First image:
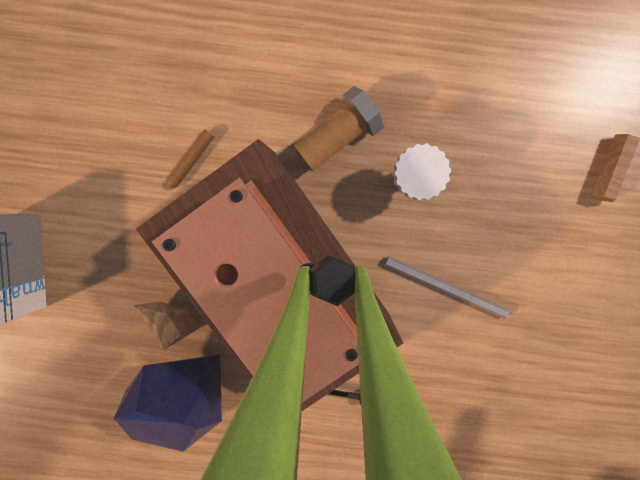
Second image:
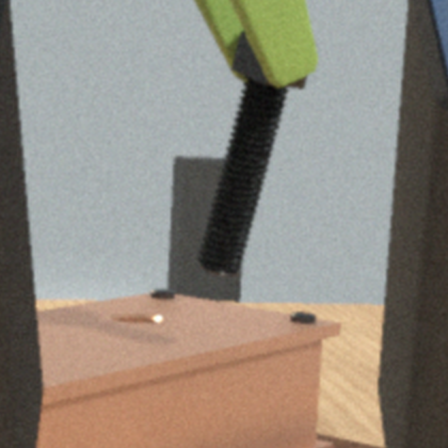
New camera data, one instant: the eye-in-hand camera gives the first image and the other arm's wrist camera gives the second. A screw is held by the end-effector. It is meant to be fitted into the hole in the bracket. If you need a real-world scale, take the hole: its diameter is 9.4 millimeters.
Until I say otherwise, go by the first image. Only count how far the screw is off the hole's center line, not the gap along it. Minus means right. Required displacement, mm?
35.3 mm

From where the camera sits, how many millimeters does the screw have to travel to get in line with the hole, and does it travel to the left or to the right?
35.3 mm, to the left

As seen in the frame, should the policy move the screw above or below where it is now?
Below

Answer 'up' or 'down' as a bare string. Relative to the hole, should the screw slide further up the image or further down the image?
down

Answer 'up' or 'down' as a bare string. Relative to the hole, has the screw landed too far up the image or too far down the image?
up

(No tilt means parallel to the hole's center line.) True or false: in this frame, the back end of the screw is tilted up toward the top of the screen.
True

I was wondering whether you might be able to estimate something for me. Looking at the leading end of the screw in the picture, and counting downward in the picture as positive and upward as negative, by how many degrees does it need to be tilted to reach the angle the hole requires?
-6.7°

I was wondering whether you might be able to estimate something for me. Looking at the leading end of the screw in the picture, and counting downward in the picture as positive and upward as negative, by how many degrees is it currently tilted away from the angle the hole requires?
+6.7°

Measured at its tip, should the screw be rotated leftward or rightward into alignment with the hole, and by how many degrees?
Rightward, 14.2°
